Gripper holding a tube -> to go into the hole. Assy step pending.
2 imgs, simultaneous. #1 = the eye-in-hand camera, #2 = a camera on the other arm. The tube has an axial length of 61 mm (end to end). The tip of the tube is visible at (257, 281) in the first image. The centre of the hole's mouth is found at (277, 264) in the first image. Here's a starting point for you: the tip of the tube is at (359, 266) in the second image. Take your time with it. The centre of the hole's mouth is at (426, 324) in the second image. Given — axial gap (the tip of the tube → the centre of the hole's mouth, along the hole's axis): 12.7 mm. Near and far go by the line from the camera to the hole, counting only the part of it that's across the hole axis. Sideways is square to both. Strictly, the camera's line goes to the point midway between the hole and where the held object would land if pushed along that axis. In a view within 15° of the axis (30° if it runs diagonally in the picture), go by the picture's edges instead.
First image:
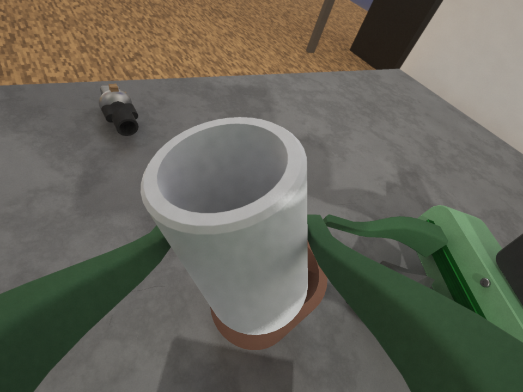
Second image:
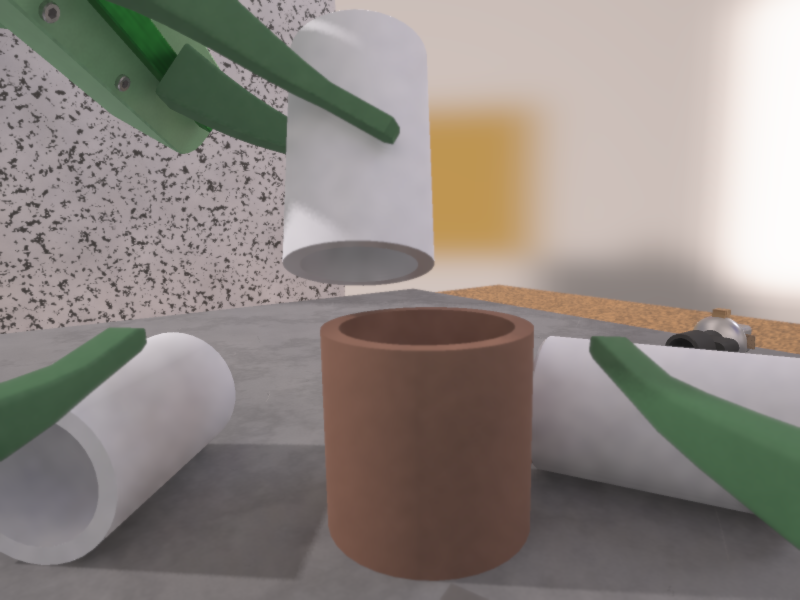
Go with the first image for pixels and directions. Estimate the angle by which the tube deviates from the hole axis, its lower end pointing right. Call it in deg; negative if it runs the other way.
19

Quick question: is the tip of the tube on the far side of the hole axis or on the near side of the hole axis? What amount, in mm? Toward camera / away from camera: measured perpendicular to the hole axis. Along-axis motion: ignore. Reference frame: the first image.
near side, 20.2 mm
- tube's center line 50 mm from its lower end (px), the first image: (231, 193)
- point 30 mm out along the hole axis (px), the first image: (301, 227)
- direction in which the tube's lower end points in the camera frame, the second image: [0.02, 0.97, -0.23]
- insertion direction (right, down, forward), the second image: [0.02, 0.99, 0.15]
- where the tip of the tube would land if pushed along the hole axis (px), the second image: (360, 315)
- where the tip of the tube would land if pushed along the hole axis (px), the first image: (249, 295)

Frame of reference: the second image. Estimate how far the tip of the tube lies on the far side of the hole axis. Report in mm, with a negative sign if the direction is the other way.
13.0

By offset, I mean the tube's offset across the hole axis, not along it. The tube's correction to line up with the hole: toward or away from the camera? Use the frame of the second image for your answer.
Toward

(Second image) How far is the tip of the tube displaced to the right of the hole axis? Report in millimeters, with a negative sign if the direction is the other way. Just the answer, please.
-15.9

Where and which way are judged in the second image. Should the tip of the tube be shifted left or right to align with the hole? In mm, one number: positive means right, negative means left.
15.9

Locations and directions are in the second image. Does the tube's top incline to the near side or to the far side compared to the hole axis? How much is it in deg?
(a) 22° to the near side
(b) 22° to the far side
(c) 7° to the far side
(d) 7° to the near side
b
